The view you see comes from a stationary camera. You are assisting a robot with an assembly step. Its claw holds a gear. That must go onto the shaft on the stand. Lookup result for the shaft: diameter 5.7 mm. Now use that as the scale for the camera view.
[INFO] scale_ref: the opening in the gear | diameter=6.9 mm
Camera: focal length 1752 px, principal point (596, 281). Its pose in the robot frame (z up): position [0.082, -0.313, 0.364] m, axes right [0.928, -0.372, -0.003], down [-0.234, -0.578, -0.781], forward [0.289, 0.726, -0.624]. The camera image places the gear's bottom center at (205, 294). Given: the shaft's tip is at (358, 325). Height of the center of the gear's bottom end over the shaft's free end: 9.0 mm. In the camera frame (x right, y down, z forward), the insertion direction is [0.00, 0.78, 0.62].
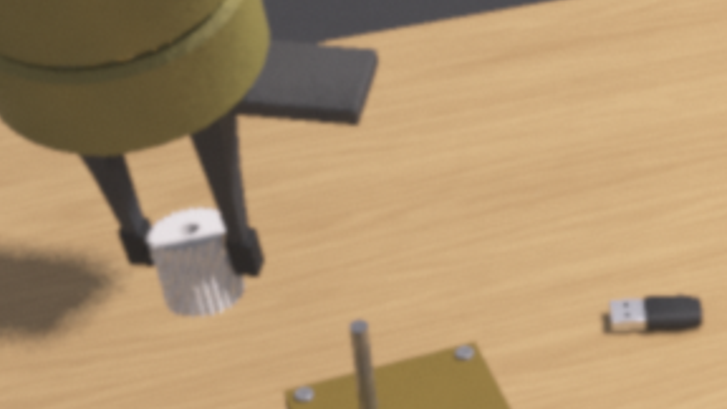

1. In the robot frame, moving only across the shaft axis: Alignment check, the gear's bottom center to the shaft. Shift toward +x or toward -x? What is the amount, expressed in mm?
+x, 40.2 mm
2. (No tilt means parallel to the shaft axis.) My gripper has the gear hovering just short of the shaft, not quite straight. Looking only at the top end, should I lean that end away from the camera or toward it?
Toward the camera.
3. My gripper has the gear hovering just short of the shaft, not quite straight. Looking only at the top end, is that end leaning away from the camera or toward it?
Away from the camera.
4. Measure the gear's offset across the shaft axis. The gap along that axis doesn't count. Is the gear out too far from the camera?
Yes
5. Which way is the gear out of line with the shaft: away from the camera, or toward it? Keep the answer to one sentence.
It is out of line away from the camera.
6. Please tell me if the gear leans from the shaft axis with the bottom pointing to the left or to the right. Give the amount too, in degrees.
Right, 4 degrees
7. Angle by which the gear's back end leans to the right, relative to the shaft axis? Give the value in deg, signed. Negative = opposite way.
-4
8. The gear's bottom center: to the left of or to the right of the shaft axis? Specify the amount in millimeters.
Left, 42.7 mm
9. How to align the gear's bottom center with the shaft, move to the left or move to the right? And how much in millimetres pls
Right, 42.7 mm
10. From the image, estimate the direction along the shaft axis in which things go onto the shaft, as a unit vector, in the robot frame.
[0.00, 0.00, -1.00]
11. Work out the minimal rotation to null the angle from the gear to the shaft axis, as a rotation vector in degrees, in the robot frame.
[7, 3, 0]
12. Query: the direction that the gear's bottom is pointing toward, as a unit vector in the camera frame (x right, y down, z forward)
[0.10, 0.83, 0.55]
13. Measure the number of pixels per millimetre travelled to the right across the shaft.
3.4
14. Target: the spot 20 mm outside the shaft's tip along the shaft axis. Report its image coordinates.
(352, 272)
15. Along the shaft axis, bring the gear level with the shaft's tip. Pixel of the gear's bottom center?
(209, 318)
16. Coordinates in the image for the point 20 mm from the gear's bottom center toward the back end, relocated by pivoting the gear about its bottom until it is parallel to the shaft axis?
(195, 240)
